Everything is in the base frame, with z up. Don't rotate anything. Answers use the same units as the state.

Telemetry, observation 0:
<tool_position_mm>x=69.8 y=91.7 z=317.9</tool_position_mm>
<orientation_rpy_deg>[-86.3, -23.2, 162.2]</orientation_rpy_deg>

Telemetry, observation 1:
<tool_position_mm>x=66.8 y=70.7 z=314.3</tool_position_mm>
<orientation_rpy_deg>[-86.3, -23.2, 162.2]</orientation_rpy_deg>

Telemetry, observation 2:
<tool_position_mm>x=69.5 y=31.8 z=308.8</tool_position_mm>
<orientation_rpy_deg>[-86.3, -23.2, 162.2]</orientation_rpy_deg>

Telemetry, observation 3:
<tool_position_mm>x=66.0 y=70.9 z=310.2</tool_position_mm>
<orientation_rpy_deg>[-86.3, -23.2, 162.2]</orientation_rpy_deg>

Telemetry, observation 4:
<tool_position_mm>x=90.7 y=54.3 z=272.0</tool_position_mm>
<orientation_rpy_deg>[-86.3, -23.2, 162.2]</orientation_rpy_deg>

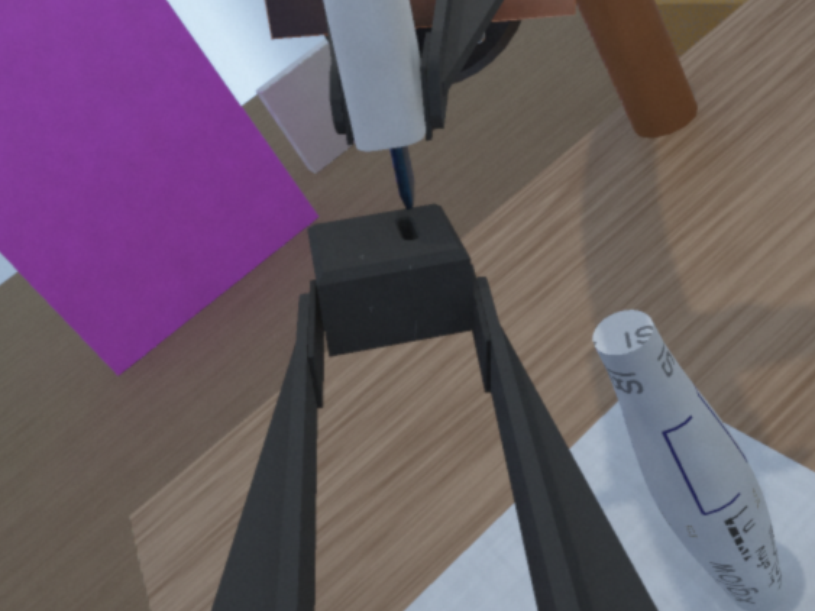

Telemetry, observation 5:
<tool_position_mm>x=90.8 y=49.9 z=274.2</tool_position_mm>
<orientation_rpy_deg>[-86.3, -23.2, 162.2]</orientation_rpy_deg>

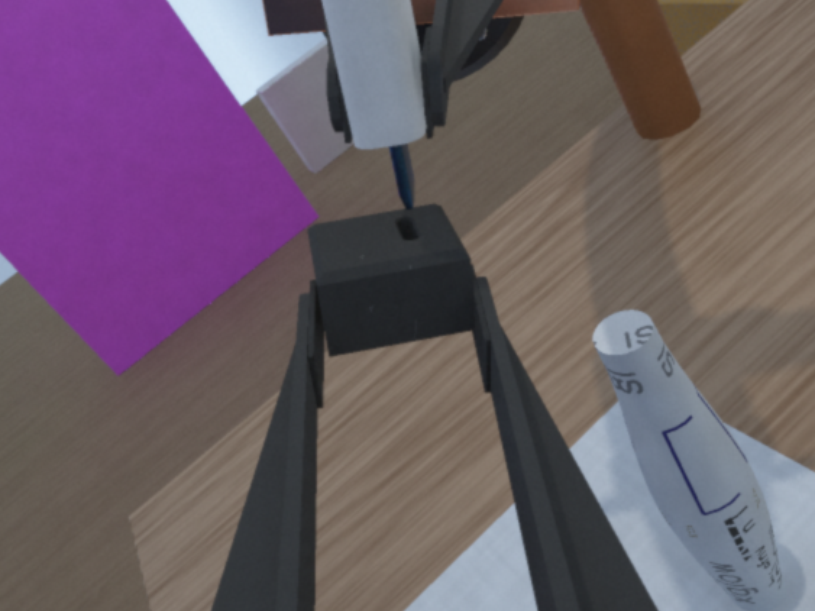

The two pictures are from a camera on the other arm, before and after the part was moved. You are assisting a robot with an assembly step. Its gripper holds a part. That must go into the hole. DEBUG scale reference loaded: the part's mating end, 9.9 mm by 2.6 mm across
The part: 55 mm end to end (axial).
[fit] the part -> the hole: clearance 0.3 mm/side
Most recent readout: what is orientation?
[-86.3, -23.2, 162.2]
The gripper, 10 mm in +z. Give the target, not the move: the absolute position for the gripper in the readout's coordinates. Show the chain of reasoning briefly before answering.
Now at x=90.8 y=49.9 z=274.2
Move by x=0.0 y=0.0 z=10.0
x: 90.8 + 0.0 = 90.8
y: 49.9 + 0.0 = 49.9
z: 274.2 + 10.0 = 284.2
Answer: x=90.8 y=49.9 z=284.2
